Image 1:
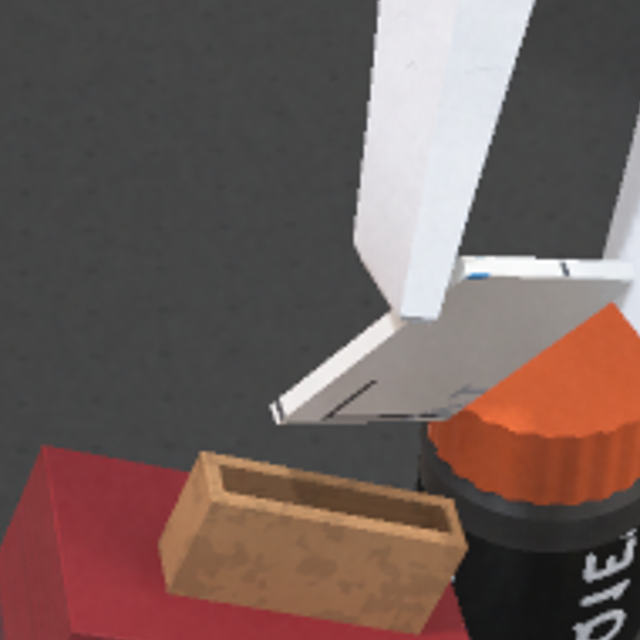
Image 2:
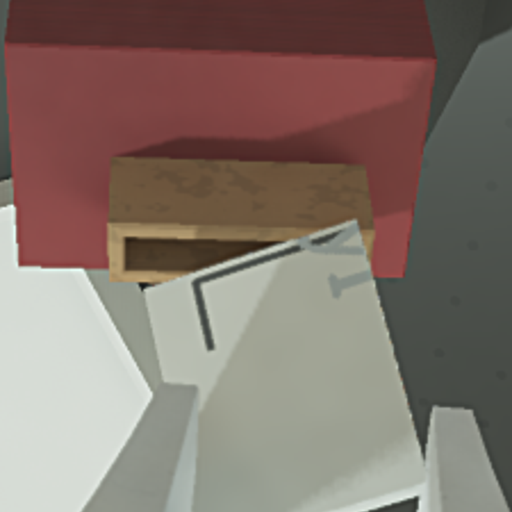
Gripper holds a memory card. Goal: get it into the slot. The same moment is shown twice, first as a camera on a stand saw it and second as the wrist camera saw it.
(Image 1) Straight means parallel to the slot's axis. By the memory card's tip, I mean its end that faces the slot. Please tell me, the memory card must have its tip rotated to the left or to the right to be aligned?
To the right.
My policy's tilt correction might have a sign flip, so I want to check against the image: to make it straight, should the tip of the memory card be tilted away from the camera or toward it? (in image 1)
The tip should be tilted toward the camera.
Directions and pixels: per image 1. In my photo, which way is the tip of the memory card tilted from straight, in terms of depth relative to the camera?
Away from the camera
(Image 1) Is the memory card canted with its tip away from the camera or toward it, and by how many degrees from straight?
Tip away from the camera, 12.8°
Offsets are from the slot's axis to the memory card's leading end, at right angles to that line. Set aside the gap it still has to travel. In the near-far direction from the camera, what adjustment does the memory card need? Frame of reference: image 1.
Move it nearer the camera.
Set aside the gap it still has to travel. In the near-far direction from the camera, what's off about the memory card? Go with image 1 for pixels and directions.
It's too far from the camera.
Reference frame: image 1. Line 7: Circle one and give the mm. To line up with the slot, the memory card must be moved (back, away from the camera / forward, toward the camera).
Forward, toward the camera, 5 mm
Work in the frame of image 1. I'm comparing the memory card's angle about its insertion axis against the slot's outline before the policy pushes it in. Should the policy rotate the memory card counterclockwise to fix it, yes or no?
No.
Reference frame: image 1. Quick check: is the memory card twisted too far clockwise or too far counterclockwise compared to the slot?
counterclockwise
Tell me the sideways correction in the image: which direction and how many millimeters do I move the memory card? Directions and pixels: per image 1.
Right, 2 mm
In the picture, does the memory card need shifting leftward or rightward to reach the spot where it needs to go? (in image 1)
It needs shifting rightward.
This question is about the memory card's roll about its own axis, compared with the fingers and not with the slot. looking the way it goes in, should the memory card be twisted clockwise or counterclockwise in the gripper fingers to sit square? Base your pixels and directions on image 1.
clockwise
